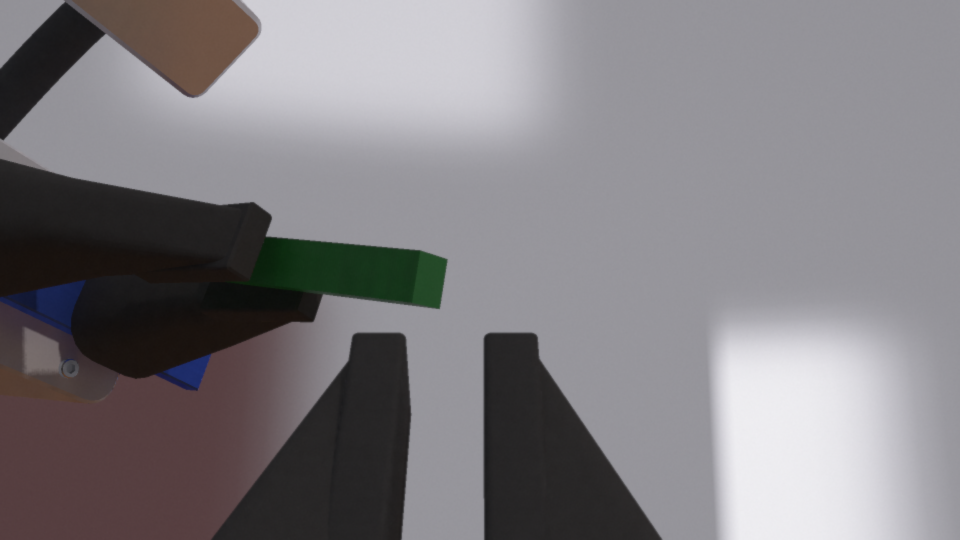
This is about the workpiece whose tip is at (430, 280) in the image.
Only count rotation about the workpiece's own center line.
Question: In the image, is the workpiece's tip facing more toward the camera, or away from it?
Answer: Toward
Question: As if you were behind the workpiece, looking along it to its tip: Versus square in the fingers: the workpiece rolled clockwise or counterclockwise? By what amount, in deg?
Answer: Clockwise, 17 degrees
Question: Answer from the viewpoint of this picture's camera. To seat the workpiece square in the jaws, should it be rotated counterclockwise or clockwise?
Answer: Clockwise
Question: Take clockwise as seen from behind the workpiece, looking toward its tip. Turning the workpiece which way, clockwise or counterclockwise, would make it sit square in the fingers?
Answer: Counterclockwise
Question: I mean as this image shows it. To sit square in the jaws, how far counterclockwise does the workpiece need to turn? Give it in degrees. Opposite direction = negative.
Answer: -17
